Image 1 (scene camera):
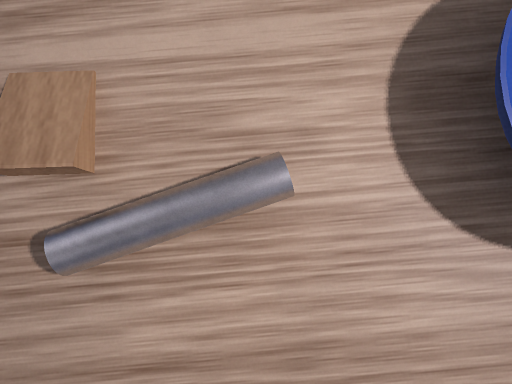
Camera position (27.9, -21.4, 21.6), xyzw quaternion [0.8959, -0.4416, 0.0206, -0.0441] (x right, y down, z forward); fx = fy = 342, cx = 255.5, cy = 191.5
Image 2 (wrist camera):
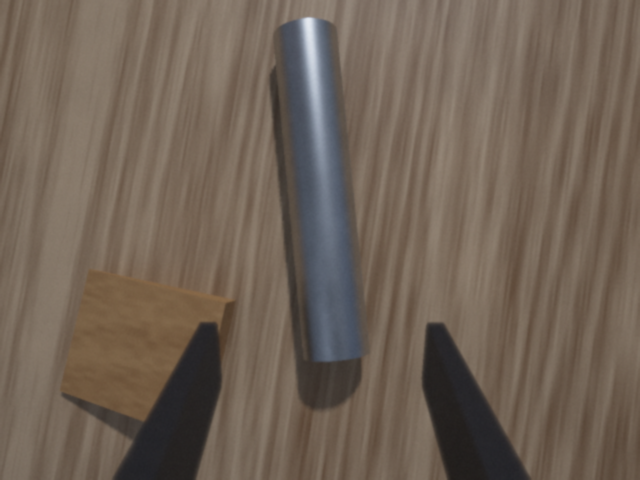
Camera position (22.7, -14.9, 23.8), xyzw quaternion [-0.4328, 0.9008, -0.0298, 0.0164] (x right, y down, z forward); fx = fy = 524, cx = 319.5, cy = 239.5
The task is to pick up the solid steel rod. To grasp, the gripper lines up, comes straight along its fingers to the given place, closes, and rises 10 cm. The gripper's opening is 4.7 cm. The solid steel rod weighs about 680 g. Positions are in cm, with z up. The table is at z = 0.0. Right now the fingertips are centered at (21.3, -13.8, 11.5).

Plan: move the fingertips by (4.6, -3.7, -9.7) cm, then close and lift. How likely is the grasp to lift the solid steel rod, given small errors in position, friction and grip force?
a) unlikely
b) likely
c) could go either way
b
